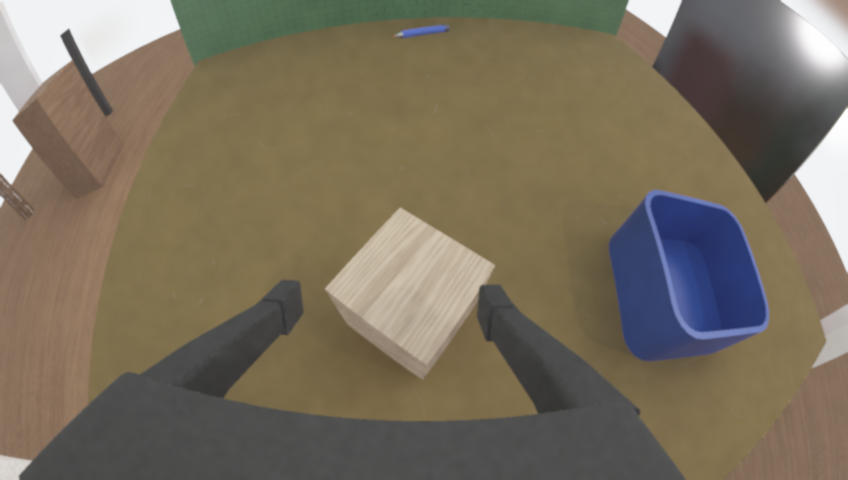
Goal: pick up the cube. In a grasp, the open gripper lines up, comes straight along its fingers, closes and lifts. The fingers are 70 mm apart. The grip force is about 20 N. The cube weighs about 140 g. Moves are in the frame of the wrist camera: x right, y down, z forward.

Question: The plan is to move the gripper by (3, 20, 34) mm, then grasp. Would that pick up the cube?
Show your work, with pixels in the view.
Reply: Open fingertips: (333, 325) and (471, 327)
Their height above the table: 51 mm
Way in: clear.
The fingers overlap it by 21 mm from their tips.
They meet a corner or a slope.
That's too steep for friction to hold.
Answer: No.

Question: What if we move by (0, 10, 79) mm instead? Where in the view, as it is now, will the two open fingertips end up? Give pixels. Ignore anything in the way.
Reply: (347, 291) and (457, 293)

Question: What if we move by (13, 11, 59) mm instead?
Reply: (362, 300) and (483, 301)
